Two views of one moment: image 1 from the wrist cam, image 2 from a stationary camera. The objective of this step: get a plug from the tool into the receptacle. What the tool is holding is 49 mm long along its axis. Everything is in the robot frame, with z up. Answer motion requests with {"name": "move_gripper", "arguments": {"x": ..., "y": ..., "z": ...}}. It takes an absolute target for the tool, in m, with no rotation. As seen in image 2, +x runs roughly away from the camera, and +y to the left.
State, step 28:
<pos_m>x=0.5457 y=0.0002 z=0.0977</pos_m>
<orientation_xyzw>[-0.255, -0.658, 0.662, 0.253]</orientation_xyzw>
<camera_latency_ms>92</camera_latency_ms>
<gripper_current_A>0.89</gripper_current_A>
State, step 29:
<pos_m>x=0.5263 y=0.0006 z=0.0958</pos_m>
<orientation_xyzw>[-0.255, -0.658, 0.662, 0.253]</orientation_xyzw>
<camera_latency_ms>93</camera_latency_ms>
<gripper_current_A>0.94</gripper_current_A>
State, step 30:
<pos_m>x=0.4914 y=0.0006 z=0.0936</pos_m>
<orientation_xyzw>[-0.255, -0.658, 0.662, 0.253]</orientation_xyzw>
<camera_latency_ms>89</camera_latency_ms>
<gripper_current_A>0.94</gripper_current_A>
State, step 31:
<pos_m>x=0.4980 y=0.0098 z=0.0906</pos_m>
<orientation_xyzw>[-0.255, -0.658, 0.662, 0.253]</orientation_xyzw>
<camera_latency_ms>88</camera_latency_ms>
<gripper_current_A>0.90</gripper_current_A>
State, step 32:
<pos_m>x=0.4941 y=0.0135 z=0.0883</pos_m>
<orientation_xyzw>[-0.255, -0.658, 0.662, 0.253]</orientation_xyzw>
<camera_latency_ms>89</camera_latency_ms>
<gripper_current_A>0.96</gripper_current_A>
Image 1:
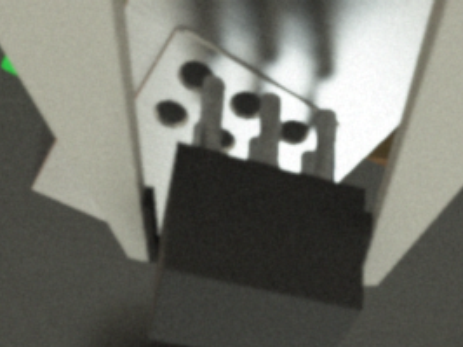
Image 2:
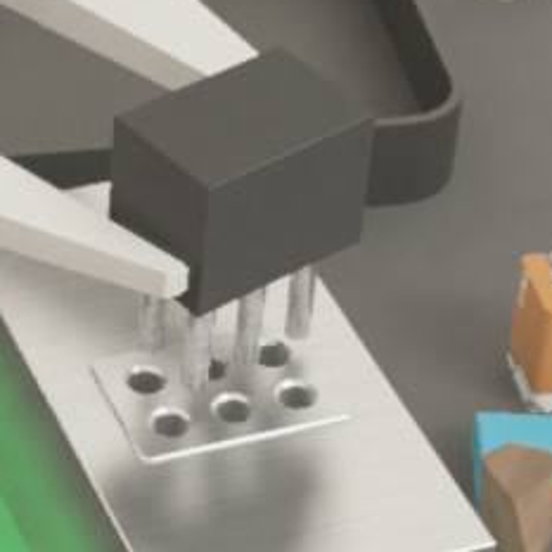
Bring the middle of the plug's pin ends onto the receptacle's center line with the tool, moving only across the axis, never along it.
{"name": "move_gripper", "arguments": {"x": 0.4854, "y": 0.0143, "z": 0.0883}}
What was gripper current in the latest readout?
0.96 A
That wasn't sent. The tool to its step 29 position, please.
{"name": "move_gripper", "arguments": {"x": 0.5263, "y": 0.0006, "z": 0.0958}}
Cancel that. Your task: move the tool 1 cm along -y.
{"name": "move_gripper", "arguments": {"x": 0.4941, "y": 0.0035, "z": 0.0883}}
